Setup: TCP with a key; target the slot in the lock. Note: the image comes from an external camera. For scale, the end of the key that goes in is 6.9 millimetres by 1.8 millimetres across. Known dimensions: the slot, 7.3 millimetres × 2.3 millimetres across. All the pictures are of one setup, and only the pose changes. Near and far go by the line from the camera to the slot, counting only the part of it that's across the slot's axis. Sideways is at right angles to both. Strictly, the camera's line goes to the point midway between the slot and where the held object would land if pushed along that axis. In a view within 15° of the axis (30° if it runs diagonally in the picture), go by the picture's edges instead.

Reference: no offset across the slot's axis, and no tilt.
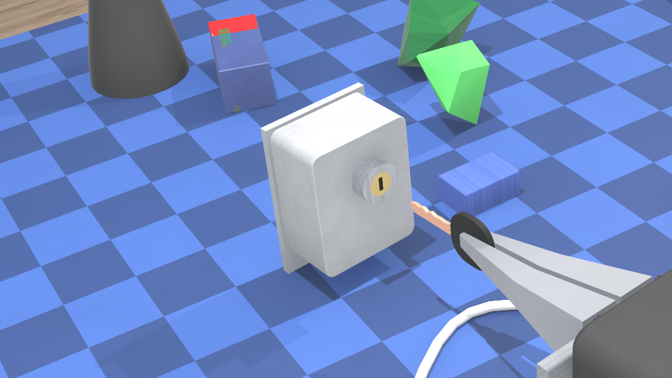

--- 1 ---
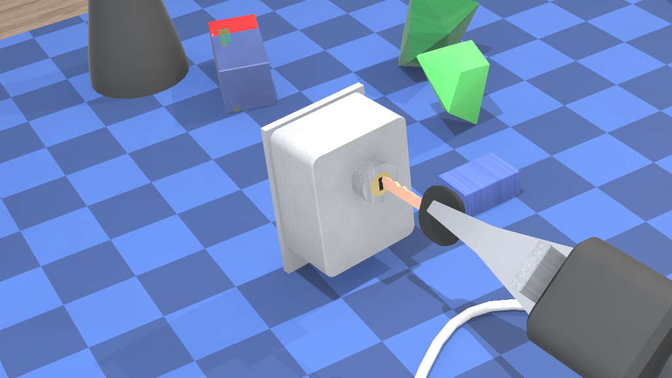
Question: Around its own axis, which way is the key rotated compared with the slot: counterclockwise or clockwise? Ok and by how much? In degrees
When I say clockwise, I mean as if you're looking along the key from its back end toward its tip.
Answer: 21° clockwise
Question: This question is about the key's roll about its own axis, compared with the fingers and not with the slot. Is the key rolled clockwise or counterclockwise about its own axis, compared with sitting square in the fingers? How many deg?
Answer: 30° counterclockwise
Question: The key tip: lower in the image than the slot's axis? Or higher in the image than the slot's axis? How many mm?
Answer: 2.8 mm higher
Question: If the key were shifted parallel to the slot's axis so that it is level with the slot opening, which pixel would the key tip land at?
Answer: (382, 177)

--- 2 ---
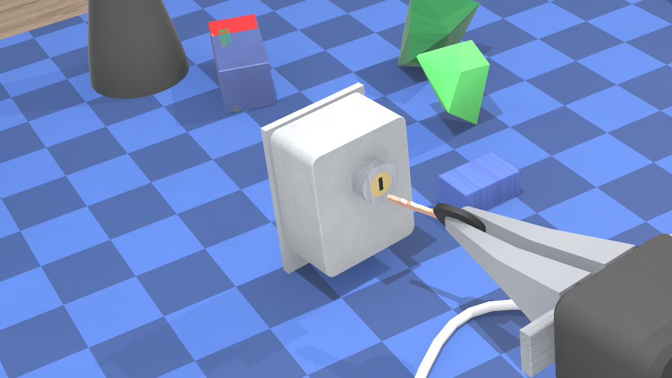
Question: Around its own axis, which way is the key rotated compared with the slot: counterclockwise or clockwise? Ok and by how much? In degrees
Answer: 28° counterclockwise
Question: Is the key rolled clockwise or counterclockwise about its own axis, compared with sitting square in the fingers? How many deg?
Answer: 28° counterclockwise
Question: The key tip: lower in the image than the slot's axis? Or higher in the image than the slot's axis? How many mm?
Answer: 3.4 mm lower
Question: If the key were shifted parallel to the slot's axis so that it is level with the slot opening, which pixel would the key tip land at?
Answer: (381, 192)

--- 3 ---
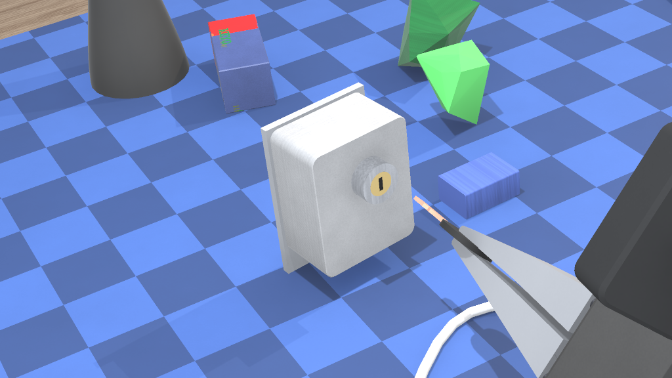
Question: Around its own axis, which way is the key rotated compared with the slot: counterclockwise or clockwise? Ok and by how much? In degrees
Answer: 41° counterclockwise
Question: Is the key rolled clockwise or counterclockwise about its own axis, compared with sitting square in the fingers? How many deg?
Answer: 7° clockwise
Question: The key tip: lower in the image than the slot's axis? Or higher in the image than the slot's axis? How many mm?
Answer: 3.1 mm higher
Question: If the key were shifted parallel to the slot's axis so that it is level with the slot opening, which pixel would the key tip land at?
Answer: (381, 176)

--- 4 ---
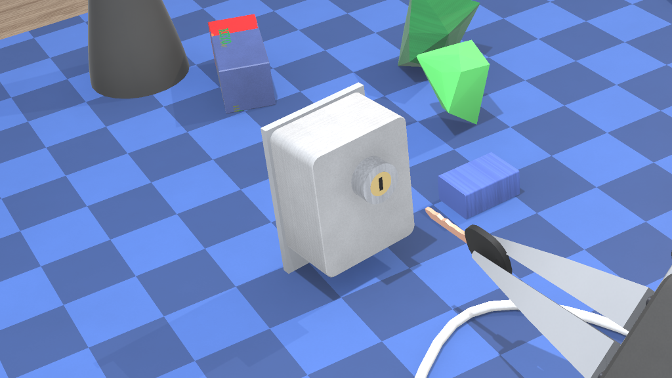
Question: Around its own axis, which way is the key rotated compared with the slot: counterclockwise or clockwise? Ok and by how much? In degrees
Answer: 13° counterclockwise
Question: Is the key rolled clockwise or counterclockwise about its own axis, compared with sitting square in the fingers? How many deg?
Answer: 28° clockwise
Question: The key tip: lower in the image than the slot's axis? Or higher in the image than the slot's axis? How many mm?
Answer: 1.4 mm higher
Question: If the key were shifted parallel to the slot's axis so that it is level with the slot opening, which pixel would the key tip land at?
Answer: (382, 181)

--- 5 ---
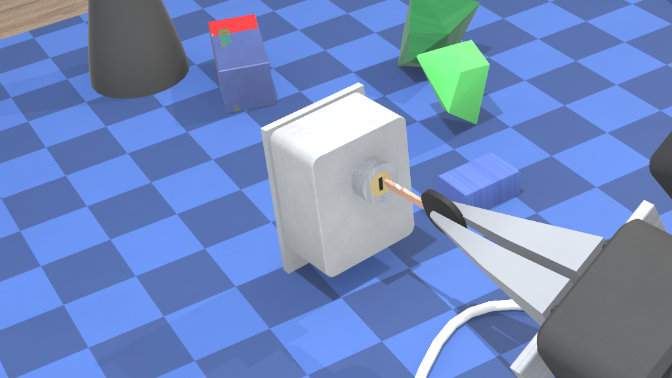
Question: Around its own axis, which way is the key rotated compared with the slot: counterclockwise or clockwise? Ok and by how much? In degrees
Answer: 13° counterclockwise
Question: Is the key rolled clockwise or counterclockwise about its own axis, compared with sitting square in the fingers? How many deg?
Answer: 13° clockwise
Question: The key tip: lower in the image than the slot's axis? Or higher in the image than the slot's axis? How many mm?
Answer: 2.3 mm higher
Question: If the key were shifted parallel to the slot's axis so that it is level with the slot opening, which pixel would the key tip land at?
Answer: (384, 180)

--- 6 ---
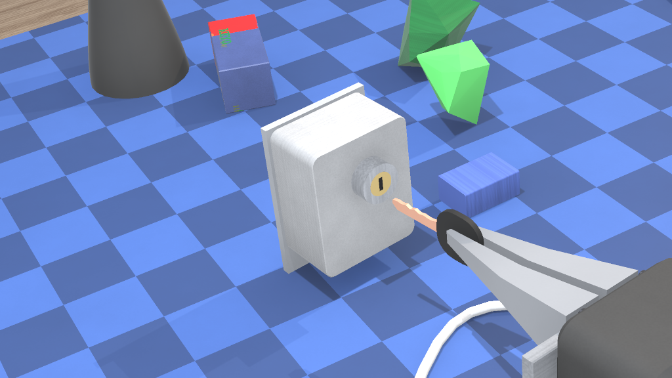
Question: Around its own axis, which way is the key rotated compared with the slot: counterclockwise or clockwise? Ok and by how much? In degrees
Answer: 1° clockwise
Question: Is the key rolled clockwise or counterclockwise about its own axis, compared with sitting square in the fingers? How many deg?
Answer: 0°
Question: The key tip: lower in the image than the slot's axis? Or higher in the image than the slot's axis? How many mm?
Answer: 3.4 mm lower
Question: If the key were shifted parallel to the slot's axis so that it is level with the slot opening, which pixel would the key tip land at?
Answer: (373, 187)

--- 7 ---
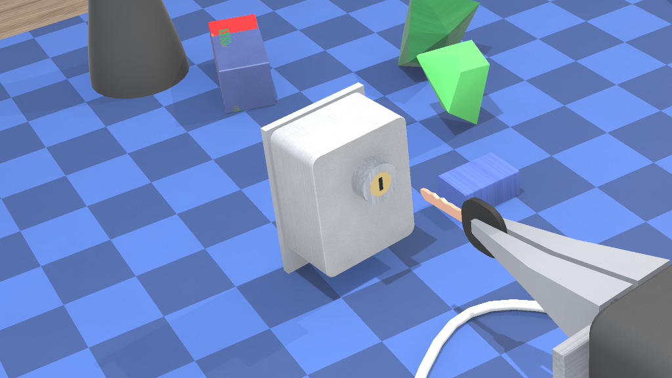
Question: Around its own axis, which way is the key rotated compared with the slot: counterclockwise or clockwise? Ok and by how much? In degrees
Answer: 0°
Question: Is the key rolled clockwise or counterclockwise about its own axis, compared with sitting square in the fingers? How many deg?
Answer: 0°
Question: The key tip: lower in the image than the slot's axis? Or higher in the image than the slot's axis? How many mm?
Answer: 7.5 mm higher
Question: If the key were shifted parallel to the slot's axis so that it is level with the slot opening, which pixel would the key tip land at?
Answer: (378, 163)
